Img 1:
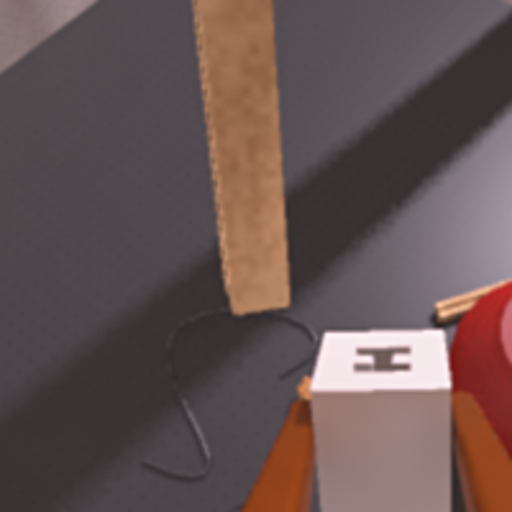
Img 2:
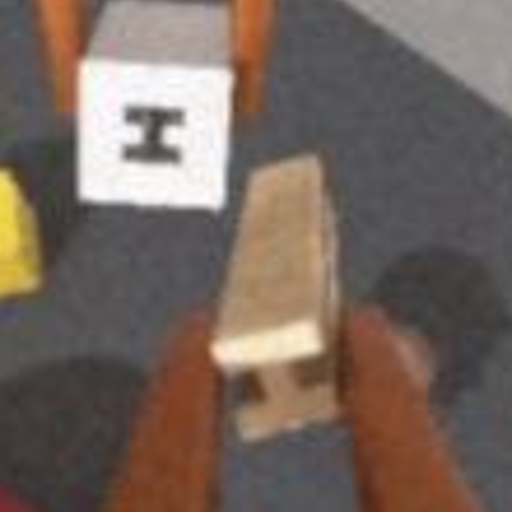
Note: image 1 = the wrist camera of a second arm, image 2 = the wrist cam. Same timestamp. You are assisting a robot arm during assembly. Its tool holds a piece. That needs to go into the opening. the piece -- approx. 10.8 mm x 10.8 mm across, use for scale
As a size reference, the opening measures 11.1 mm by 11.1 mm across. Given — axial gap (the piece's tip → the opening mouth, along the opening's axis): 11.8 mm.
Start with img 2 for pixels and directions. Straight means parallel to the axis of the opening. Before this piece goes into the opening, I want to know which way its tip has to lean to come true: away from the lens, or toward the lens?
Toward the lens
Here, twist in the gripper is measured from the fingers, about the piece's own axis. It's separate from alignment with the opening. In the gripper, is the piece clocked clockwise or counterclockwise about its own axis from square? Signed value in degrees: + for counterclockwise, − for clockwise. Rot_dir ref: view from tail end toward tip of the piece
13.9
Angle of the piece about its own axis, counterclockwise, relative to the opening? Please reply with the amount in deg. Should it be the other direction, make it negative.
20.9
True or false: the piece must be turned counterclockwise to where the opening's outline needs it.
False
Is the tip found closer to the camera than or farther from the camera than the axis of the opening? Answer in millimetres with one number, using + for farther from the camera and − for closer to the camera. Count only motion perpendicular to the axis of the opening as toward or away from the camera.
4.4
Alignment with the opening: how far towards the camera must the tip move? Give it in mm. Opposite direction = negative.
4.4
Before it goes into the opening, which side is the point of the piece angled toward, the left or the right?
It's angled toward the right.
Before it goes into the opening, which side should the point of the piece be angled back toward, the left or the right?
It should be angled back toward the left.
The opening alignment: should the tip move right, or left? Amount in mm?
24.5 mm left
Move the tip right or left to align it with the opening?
left
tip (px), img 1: [257, 297]
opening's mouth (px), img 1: [382, 358]
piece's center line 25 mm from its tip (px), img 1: [246, 177]
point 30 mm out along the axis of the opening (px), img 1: [375, 208]
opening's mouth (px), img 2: [153, 136]
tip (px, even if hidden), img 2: [293, 192]
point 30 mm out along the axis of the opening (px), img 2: [139, 203]
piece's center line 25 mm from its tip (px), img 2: [290, 231]
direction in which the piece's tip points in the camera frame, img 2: [0.03, -0.23, 0.97]
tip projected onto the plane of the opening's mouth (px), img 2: [290, 167]
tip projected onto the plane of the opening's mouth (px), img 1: [263, 351]
